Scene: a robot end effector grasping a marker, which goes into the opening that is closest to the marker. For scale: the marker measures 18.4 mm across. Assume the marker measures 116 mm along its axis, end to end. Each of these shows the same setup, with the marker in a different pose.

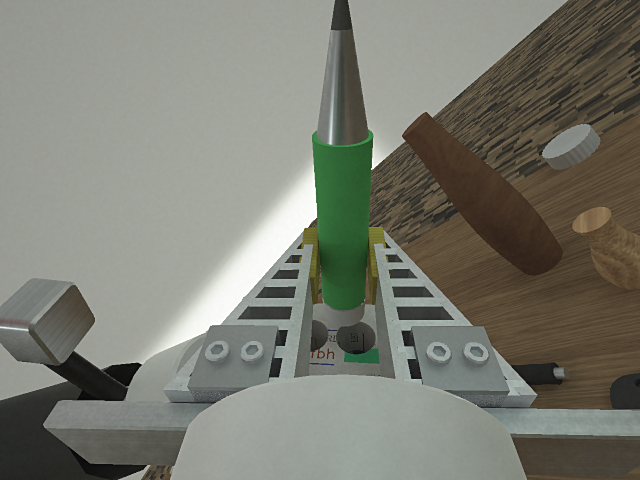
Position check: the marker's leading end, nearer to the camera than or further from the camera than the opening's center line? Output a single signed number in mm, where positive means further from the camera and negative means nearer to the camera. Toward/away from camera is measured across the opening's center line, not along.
+2.3
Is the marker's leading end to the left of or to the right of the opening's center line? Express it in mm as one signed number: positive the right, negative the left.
-4.8
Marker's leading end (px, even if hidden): (343, 311)
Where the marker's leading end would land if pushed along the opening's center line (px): (345, 333)
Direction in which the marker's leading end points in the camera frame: [0.04, 0.78, 0.63]

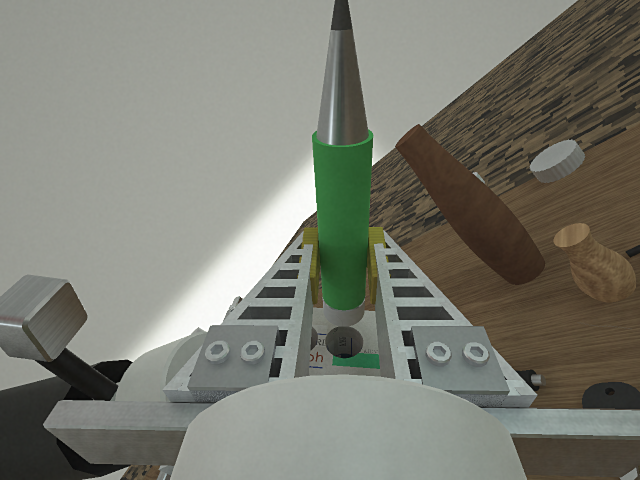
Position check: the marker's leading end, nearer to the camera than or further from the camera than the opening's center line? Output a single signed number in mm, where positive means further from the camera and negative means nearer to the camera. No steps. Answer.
0.0
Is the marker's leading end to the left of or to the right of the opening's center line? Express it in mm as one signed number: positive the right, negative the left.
0.0
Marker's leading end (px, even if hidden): (343, 311)
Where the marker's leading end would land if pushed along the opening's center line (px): (344, 341)
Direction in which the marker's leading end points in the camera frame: [0.04, 0.78, 0.63]

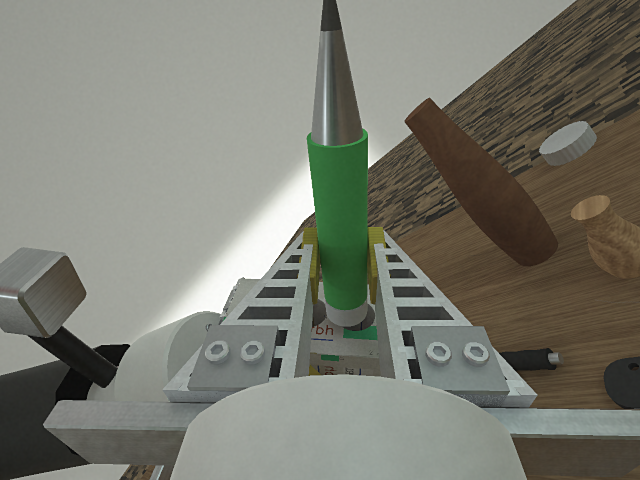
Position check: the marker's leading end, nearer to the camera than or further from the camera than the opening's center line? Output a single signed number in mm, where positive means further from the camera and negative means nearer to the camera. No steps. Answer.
-3.6
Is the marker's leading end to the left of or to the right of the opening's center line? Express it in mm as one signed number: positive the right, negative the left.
-3.8
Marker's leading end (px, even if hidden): (346, 311)
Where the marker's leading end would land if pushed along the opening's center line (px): (346, 320)
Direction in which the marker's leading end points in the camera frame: [0.07, 0.78, 0.62]

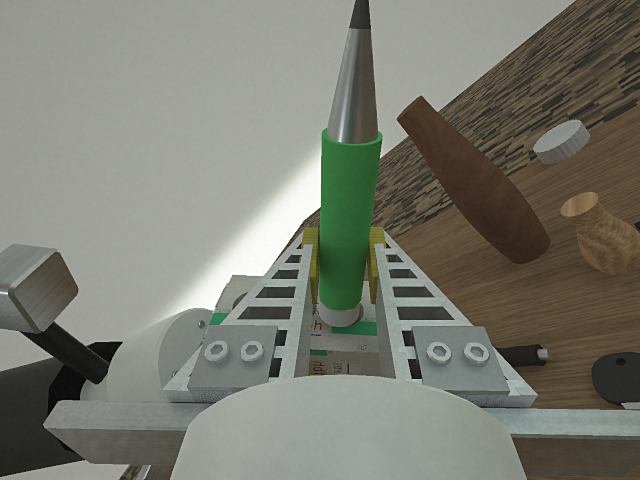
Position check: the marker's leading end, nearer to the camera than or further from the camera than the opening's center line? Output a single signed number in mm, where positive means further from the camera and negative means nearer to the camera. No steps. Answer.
-5.8
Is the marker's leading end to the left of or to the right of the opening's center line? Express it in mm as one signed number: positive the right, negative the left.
-2.3
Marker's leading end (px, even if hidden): (338, 312)
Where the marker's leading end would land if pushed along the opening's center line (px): (339, 319)
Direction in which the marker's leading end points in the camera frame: [-0.03, 0.79, 0.62]

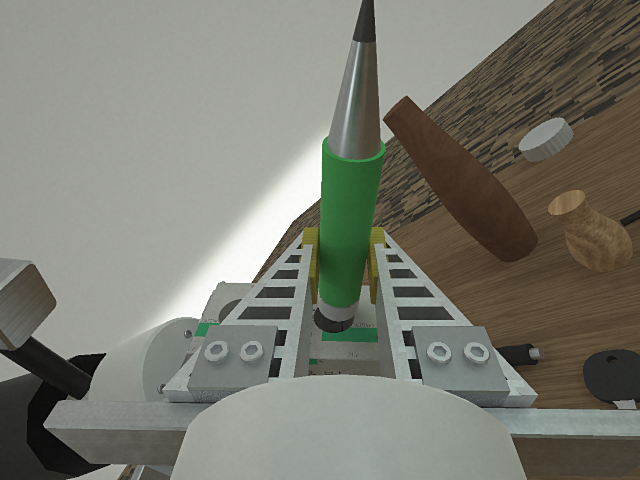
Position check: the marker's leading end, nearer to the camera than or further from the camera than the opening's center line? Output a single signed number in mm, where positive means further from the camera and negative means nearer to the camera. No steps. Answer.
+3.2
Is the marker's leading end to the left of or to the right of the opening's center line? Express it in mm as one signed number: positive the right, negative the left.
+2.0
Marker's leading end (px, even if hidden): (338, 305)
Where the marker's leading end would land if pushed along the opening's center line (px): (338, 310)
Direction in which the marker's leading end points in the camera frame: [-0.03, 0.70, 0.71]

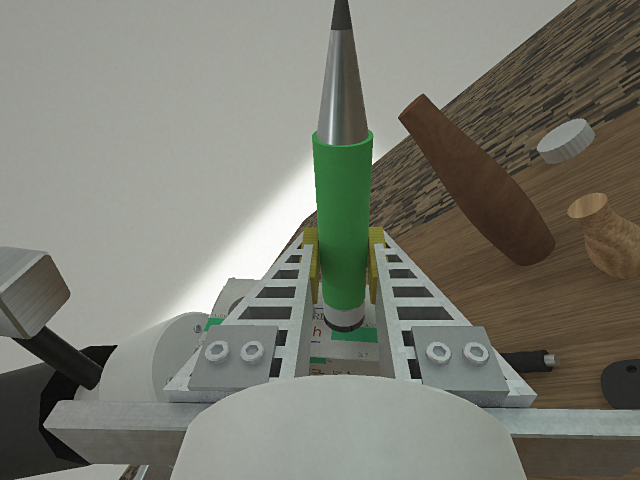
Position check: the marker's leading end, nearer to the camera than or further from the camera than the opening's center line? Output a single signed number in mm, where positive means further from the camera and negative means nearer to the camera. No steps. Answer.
0.0
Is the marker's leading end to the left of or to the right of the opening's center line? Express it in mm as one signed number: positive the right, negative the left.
0.0
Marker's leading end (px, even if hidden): (343, 311)
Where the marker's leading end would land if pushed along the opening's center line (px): (343, 315)
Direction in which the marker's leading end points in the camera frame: [0.04, 0.78, 0.63]
